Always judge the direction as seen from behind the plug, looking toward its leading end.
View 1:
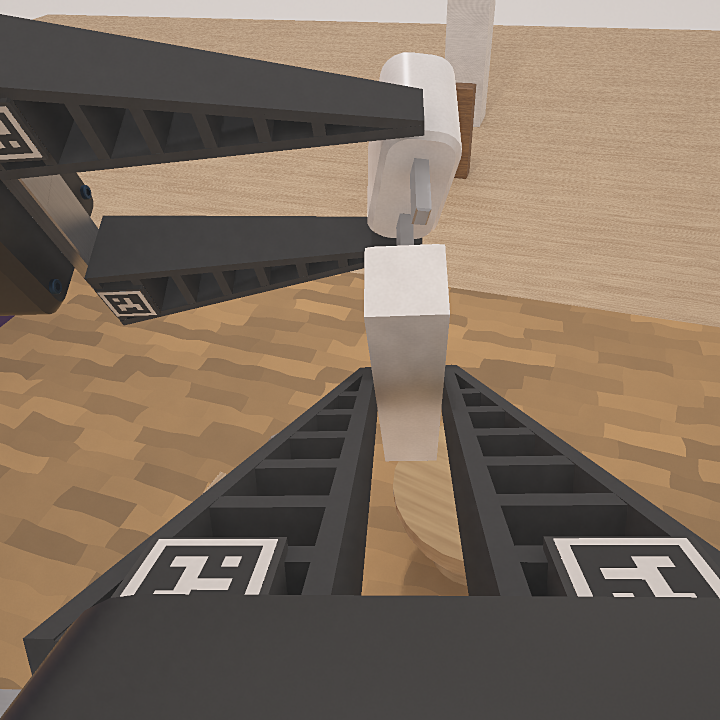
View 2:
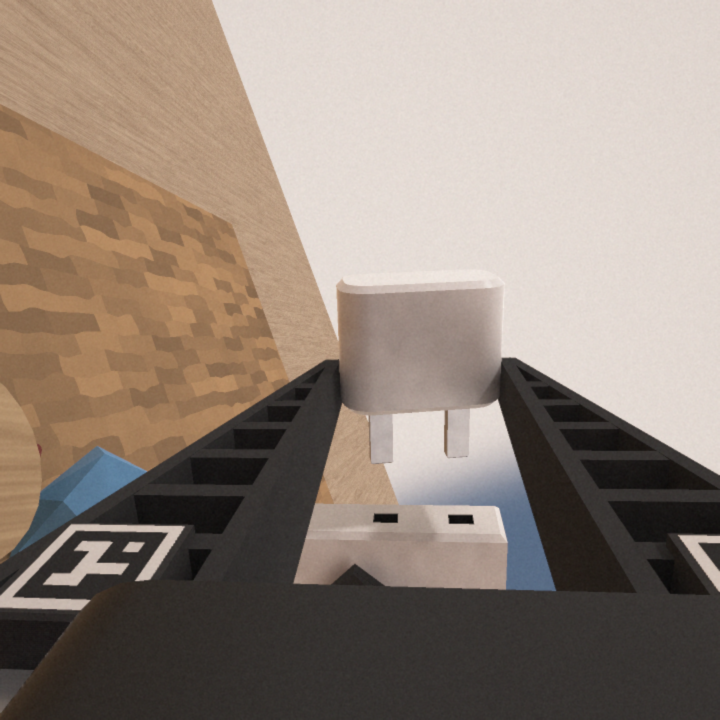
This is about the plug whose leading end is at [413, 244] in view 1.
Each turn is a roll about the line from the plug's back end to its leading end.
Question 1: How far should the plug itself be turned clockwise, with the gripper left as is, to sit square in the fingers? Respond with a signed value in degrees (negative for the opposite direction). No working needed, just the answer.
12
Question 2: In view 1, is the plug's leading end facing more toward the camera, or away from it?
toward
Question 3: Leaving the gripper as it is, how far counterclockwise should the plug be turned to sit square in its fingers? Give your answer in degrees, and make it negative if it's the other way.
-12
